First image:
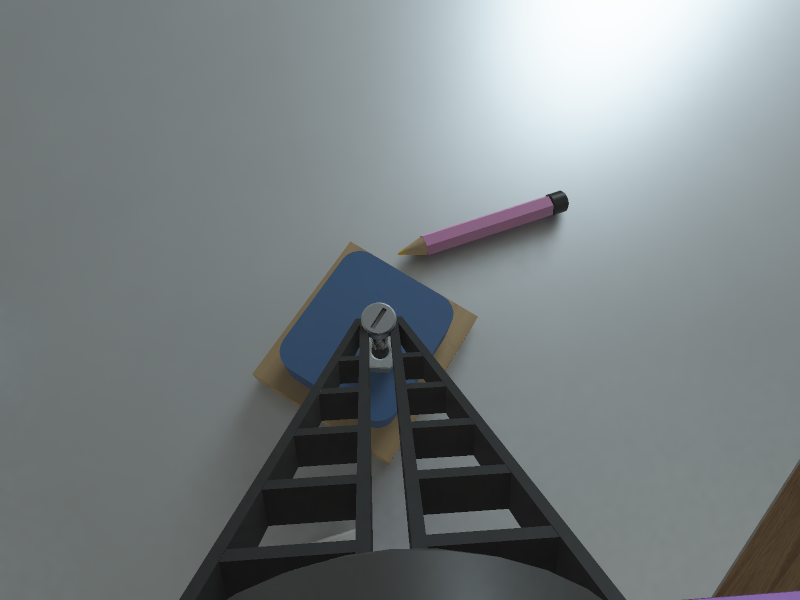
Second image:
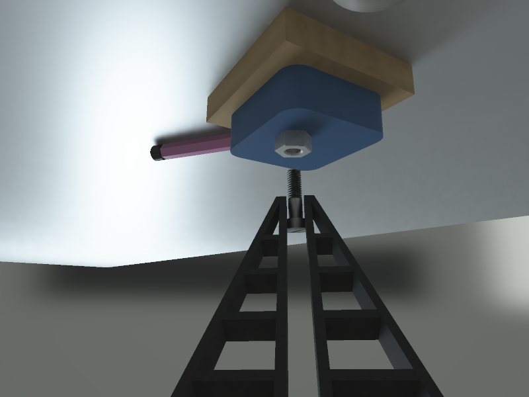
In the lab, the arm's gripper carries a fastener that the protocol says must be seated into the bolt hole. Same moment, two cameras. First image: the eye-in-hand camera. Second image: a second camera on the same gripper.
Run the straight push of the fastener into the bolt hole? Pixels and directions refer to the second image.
Yes. It's lined up and straight, so push it straight in.
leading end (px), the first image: [380, 342]
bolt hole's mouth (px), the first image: [380, 349]
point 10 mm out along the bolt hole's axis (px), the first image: [380, 342]
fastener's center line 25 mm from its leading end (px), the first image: [378, 319]
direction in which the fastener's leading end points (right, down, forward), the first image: [-0.02, 0.37, 0.93]
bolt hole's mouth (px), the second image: [293, 151]
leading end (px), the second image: [293, 170]
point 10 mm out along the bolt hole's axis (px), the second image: [293, 174]
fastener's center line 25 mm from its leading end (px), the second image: [296, 229]
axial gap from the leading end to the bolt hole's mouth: 8.4 mm
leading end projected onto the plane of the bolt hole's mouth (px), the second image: [293, 152]
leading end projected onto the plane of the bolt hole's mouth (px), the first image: [379, 349]
